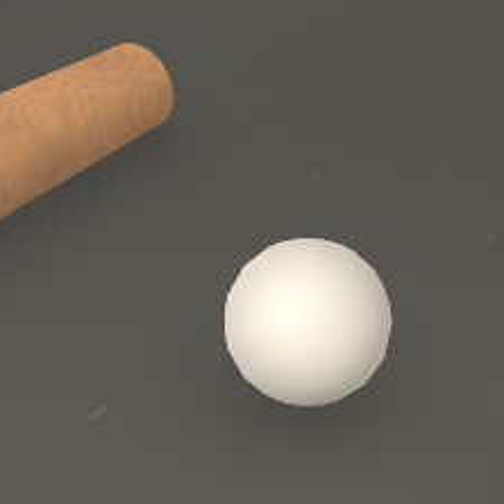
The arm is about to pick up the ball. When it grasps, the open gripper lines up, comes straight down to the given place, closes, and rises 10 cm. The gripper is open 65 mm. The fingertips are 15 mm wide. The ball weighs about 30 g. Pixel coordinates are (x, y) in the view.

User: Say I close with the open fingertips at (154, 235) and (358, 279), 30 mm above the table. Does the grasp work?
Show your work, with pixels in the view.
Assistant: Way in: a finger hits the ball at (354, 258).
Answer: No
